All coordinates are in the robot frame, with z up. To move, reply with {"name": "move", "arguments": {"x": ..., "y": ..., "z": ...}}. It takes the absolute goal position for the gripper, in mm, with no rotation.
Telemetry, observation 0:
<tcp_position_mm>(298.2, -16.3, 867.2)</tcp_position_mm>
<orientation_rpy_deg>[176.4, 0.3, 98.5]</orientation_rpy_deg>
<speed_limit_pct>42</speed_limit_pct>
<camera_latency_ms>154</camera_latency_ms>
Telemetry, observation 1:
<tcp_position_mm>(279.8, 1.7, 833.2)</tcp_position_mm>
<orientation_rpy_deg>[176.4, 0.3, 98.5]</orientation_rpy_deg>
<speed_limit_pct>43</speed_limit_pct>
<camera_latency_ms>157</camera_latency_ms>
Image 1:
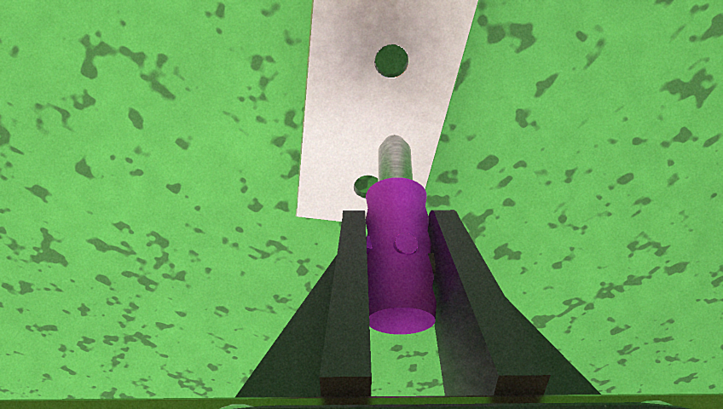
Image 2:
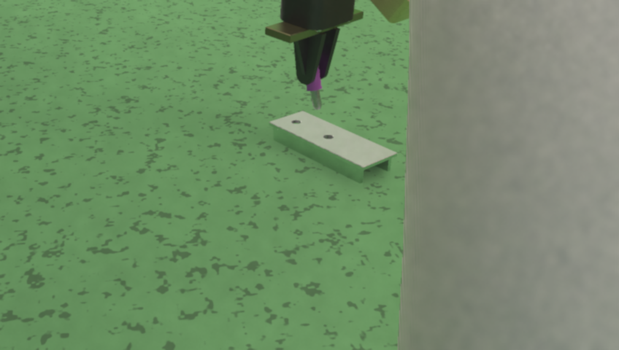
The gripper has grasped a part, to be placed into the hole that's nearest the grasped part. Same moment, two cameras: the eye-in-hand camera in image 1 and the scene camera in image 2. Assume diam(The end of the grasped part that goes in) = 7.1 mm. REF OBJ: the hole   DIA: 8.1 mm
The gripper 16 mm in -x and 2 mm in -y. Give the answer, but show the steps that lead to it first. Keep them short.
Now at (279.8, 1.7, 833.2)
Move by (-16.0, -2.0, 0.0)
x: 279.8 - 16.0 = 263.8
y: 1.7 - 2.0 = -0.3
z: 833.2 + 0.0 = 833.2
Answer: {"name": "move", "arguments": {"x": 263.8, "y": -0.3, "z": 833.2}}
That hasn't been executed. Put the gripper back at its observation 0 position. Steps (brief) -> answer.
Now at (279.8, 1.7, 833.2)
Move by (18.4, -18.0, 34.0)
x: 279.8 + 18.4 = 298.2
y: 1.7 - 18.0 = -16.3
z: 833.2 + 34.0 = 867.2
Answer: {"name": "move", "arguments": {"x": 298.2, "y": -16.3, "z": 867.2}}
